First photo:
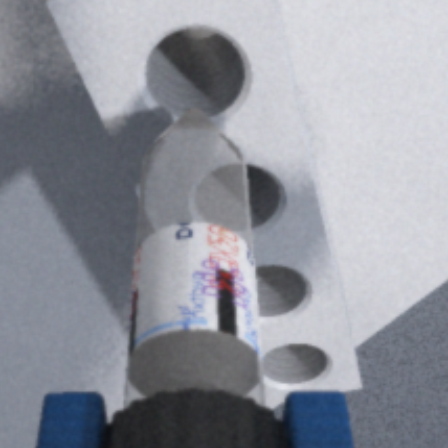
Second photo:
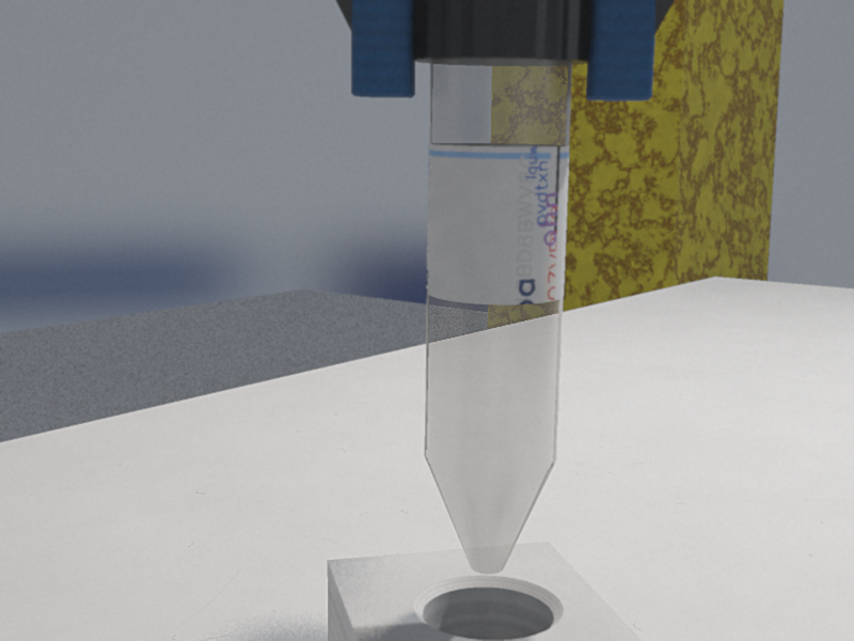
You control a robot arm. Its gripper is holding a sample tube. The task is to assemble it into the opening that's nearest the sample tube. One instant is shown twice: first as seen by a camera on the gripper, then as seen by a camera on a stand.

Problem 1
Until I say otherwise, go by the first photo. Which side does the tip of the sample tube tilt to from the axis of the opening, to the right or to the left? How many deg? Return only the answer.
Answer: 0.5 deg left
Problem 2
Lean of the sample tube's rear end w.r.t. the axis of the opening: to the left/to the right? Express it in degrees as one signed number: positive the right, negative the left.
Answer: 0.5
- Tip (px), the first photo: (193, 118)
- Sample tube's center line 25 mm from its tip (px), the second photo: (490, 442)
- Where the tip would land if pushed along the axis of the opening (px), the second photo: (486, 616)
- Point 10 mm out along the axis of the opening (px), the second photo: (488, 557)
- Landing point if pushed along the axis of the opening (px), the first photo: (193, 97)
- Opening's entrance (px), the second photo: (488, 605)
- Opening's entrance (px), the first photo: (194, 79)
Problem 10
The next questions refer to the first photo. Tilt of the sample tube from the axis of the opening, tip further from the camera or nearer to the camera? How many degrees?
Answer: 1.3 deg nearer
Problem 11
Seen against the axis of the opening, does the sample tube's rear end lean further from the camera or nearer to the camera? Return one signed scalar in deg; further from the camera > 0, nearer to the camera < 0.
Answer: 1.3
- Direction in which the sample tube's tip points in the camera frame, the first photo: [-0.01, -0.76, 0.65]
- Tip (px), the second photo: (487, 567)
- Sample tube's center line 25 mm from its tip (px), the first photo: (193, 180)
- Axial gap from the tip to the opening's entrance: 10.1 mm
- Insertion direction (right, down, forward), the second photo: [-0.01, 0.99, 0.16]
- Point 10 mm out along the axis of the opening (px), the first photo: (194, 100)
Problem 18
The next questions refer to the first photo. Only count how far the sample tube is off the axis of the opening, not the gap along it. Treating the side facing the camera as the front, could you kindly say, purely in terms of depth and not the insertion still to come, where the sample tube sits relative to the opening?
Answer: Behind it
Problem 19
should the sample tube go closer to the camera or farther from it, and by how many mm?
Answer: closer to the camera, 5.0 mm
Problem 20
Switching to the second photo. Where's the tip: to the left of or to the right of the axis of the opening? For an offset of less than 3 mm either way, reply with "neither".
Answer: neither
